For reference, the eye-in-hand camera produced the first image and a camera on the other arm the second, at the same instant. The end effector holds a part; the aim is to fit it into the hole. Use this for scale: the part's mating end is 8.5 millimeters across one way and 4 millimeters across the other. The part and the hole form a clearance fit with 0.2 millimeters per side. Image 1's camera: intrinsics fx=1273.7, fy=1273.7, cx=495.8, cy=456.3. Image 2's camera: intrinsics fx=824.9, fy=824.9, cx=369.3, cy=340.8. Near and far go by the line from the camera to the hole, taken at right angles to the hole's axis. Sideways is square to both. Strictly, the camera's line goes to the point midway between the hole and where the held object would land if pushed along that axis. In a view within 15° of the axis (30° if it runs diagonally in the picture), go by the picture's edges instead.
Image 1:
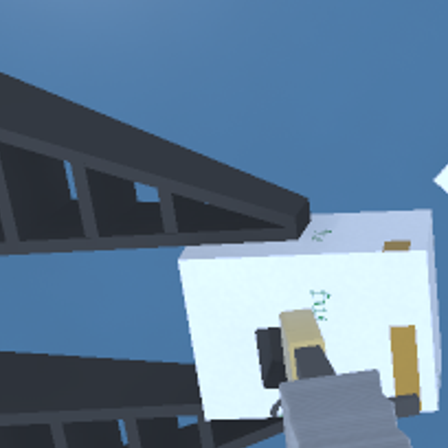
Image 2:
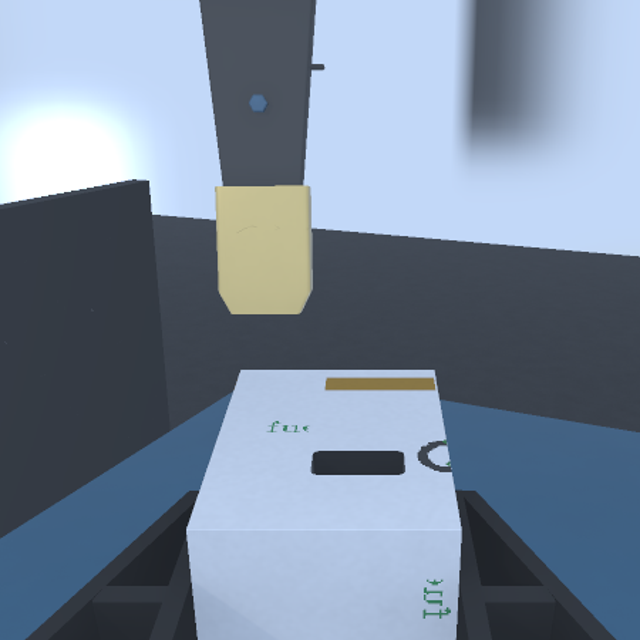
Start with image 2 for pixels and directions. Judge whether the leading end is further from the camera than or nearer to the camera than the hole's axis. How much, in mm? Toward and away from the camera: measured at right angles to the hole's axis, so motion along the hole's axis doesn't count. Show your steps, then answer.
Image 2: leading end at [267, 312], hole at [358, 462]
Image 1: leading end at [297, 336], hole at [275, 358]
Let g be the gap along the axis, d the offset away from image 2's camera, and s the offset to the right in image 2
s ≈ -8.1 mm
In image 2 it looks 14.1 mm out along the axis: 0.85 g + 0.52 d + 0.03 s = 14.1
In image 1 it looks 1.6 mm across the axis (right is positive): 0.88 d + 0.48 s = 1.6
Solving: g = 13.1 mm, d = 6.2 mm
Answer: 6.2 mm further
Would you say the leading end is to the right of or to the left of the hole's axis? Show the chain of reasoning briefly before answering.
Leading end at [267, 312], hole at [358, 462]
Gap along the axis ≈ 13.0 mm
Pushed straight in, it lands at [273, 433]
Its miss has a component of 83.6 px to the left
Scale that way ≈ 10.29 px/mm
Offset = 83.6 / 10.29 = 8.1 mm
Answer: left
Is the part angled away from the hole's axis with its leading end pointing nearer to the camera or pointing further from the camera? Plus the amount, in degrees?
15° nearer
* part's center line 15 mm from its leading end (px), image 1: [314, 388]
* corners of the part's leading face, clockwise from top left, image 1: [281, 313], [306, 310], [312, 359], [287, 362]
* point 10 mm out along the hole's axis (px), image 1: [263, 392]
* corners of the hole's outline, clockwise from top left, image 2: [313, 451], [403, 451], [405, 474], [310, 474]
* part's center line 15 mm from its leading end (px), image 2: [262, 149]
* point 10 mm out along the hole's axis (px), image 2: [357, 366]
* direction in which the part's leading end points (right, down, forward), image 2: [0.01, 0.99, 0.14]
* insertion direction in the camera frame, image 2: [0.00, 0.92, 0.39]
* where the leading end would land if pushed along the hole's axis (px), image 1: [310, 295]
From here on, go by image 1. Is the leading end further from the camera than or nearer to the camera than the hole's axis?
nearer
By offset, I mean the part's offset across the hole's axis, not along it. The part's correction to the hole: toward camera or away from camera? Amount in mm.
Away from camera, 10.1 mm.
